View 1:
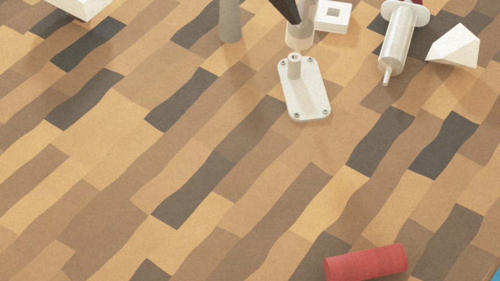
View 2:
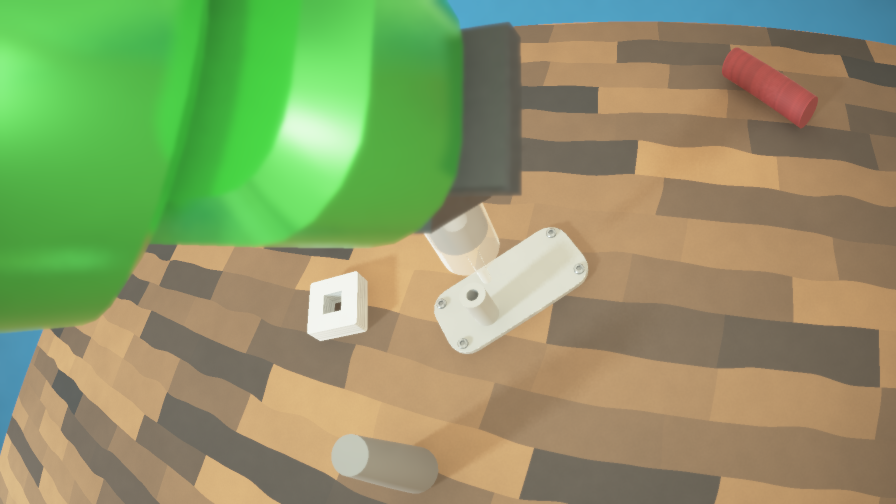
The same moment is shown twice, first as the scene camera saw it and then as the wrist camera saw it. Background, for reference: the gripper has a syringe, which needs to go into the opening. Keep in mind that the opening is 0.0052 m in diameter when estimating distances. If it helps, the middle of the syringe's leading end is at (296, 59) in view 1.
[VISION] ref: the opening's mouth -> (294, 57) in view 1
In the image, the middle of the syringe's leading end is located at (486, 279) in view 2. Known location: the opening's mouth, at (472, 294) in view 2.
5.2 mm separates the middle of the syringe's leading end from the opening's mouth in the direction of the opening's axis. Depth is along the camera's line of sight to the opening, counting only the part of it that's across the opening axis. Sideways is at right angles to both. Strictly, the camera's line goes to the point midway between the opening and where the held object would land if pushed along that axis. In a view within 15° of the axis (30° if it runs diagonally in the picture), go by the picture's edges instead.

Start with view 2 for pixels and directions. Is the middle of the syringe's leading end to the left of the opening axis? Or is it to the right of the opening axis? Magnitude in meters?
0.0083 m right
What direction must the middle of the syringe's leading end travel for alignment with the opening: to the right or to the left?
left
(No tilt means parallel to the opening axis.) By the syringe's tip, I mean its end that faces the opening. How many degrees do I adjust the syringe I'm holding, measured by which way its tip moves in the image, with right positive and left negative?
3°
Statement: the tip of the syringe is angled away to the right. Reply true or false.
false
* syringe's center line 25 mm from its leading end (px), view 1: (299, 37)
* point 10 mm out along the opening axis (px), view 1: (295, 48)
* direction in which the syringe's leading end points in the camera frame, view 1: [-0.05, 0.61, 0.79]
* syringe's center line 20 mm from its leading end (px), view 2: (471, 252)
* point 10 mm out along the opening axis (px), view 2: (464, 284)
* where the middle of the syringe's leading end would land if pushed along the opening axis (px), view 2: (490, 284)
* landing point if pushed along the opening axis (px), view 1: (296, 64)
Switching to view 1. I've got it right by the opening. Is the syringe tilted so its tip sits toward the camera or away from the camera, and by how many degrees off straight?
Tip away from the camera, 2°
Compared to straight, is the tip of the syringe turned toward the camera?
No
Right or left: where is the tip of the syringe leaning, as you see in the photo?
left
